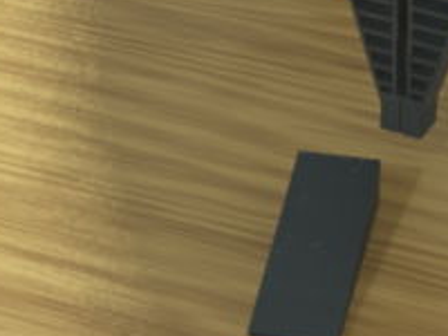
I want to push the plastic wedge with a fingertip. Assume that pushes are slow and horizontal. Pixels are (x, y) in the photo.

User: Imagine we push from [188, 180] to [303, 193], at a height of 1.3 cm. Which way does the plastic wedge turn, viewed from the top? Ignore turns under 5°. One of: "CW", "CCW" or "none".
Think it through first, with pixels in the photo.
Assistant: In the photo, it goes mostly right.
The center of mass is at [322, 233]. Projected to the push's height, it's at [323, 222].
The push's line passes above the center of mass.
Pushing right, above the center of mass, turns it clockwise.
Answer: CW
